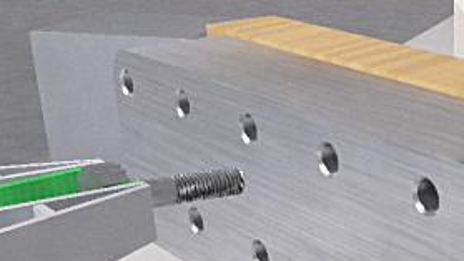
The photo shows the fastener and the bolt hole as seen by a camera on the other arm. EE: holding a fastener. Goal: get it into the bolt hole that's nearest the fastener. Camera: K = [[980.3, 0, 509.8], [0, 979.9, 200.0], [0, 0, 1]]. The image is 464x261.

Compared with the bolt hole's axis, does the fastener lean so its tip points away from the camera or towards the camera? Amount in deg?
away, 3.1°
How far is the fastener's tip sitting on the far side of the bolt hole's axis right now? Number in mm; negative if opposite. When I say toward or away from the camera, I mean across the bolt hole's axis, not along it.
0.9
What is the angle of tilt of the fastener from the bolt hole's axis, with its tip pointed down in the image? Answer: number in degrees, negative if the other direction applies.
5.6
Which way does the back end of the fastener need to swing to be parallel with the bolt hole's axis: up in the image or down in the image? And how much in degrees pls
down, 5.6°
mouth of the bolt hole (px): (327, 159)
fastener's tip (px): (238, 180)
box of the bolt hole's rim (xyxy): [318, 144, 336, 174]
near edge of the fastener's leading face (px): (245, 179)
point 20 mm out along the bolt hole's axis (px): (249, 179)
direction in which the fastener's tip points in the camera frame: [0.70, -0.14, 0.70]
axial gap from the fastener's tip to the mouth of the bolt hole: 22.2 mm
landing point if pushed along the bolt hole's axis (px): (325, 158)
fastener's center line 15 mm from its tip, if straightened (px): (172, 197)
